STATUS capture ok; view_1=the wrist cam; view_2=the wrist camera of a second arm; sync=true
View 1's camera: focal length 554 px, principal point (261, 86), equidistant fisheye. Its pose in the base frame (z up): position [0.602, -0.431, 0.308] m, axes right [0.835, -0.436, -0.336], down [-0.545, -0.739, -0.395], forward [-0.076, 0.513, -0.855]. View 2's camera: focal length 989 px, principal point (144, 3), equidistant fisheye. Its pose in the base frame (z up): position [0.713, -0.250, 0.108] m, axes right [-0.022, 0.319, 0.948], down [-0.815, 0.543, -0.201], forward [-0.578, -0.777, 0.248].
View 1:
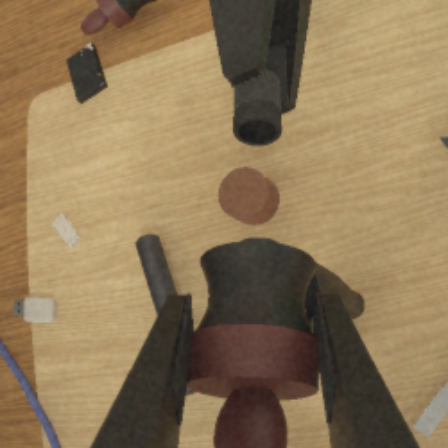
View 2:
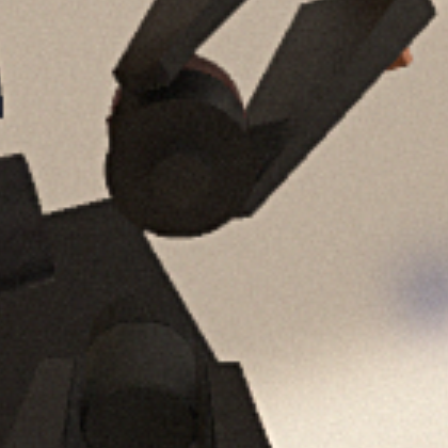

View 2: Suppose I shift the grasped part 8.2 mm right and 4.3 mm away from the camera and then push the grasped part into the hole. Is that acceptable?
No. That move goes the wrong way. Swing the grasped part's rear end 3° towards the camera, pivoting on its tip. Shift the grasped part 8.2 mm left and 4.3 mm away from the camera. Then push it straight in.
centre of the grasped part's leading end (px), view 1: (259, 246)
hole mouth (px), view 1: (257, 132)
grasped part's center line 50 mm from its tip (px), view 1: (250, 420)
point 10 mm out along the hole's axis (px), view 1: (257, 154)
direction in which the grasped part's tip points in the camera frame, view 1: [0.04, -0.74, 0.67]
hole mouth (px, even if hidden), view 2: (140, 337)
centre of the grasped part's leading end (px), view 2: (181, 182)
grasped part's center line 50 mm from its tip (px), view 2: (176, 105)
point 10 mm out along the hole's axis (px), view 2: (141, 304)
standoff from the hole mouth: 49.7 mm
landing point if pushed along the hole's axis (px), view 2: (189, 314)
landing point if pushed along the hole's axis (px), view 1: (257, 115)
